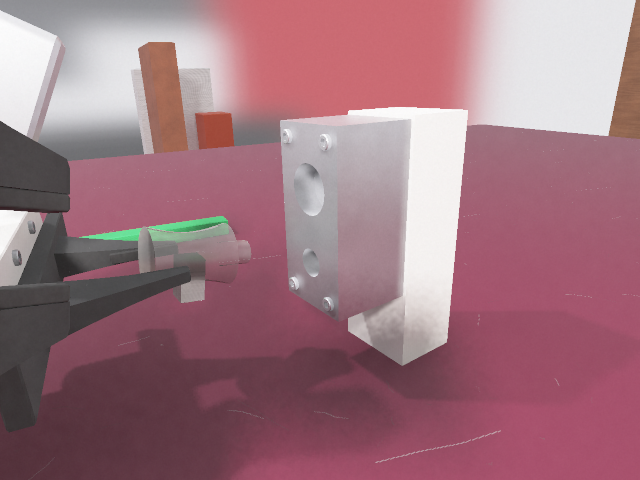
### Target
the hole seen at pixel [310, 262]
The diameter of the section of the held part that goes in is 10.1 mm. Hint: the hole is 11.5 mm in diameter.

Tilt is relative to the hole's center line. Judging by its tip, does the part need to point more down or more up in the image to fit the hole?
up
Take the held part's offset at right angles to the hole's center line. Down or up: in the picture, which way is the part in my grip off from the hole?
up
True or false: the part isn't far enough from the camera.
False
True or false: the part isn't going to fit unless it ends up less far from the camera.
True
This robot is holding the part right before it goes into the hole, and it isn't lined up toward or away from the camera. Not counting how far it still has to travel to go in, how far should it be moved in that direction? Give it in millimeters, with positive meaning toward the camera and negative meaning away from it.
+29.7 mm
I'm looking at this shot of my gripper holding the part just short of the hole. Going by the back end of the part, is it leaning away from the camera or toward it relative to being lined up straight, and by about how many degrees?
Toward the camera, 2°
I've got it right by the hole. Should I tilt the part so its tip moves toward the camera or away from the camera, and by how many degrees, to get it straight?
Tip toward the camera, 2°
